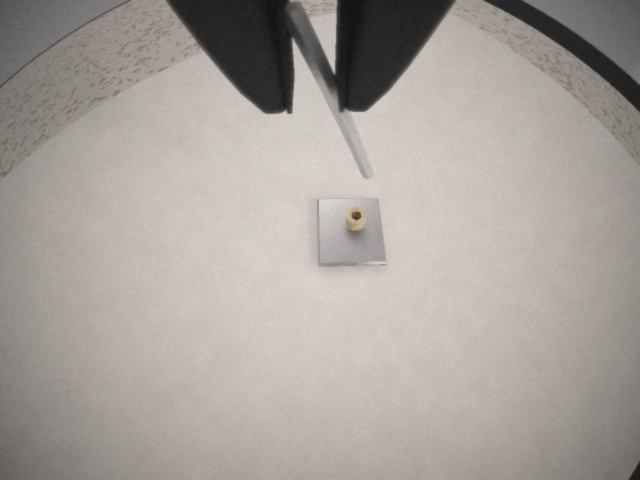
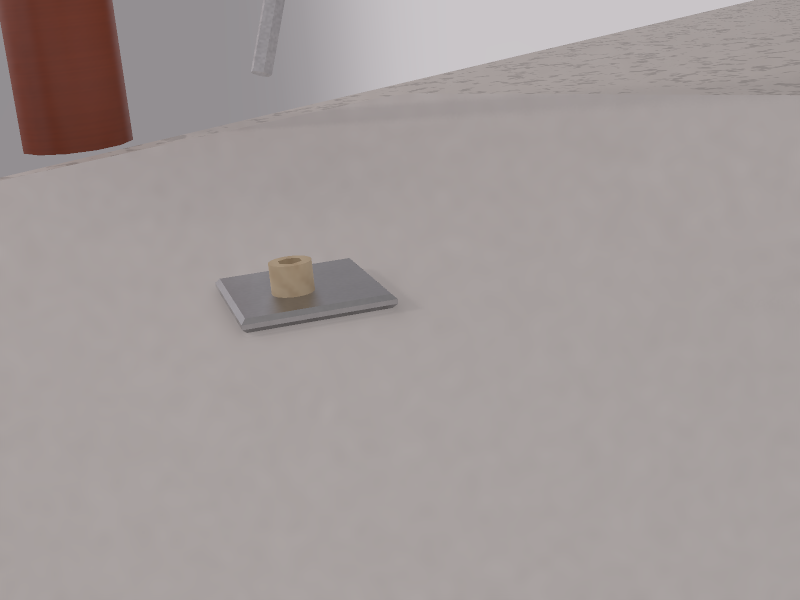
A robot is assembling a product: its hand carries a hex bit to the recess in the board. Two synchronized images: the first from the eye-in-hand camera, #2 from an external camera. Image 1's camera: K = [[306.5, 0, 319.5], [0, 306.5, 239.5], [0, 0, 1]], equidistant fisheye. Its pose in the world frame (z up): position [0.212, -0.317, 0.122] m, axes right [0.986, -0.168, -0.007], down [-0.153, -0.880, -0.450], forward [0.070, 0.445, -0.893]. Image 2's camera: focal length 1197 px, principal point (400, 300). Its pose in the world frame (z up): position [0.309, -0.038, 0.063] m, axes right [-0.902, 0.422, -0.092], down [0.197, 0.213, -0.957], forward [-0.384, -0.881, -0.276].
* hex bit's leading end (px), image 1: (368, 174)
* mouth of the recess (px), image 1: (356, 215)
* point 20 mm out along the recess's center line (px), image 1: (361, 188)
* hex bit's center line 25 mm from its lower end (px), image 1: (349, 131)
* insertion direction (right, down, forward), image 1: [0.01, 0.45, 0.89]
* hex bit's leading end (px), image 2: (261, 74)
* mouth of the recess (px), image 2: (289, 261)
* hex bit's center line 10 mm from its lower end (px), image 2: (270, 22)
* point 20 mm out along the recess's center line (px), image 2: (277, 157)
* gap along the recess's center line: 35 mm
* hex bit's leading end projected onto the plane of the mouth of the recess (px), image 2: (283, 255)
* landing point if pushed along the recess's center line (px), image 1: (357, 226)
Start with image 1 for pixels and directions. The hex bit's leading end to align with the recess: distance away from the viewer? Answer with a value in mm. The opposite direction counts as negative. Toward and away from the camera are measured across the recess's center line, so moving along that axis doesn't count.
5
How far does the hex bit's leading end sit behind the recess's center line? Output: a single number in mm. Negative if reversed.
-5
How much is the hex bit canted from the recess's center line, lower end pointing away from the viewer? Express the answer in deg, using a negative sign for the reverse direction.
14.6
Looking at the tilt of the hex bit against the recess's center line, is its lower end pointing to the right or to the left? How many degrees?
15.8° right
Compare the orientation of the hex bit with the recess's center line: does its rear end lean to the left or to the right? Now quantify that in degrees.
15.8° left
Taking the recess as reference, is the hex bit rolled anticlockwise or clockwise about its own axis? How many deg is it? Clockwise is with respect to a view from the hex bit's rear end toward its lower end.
Unclear from this view: somewhere between 7.0° clockwise and 22.0° anticlockwise. A closer look or another angle would help.
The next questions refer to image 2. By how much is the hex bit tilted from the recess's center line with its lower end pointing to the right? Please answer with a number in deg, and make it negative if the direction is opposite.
-16.8
